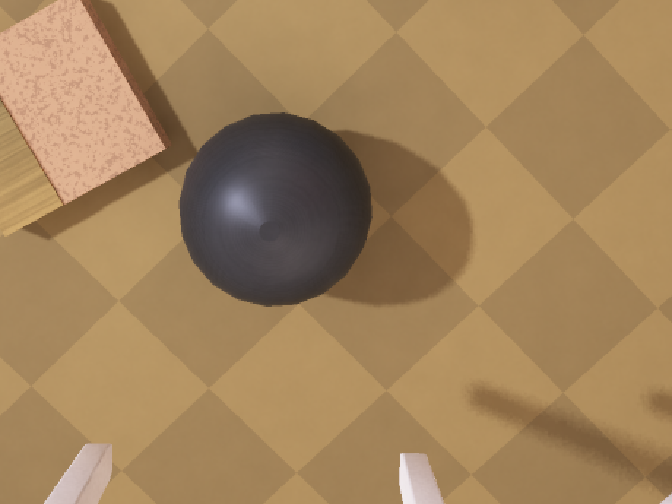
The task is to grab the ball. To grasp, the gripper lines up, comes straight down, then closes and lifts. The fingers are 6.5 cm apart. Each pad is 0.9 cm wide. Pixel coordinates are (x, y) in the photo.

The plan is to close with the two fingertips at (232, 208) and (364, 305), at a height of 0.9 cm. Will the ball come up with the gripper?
No.
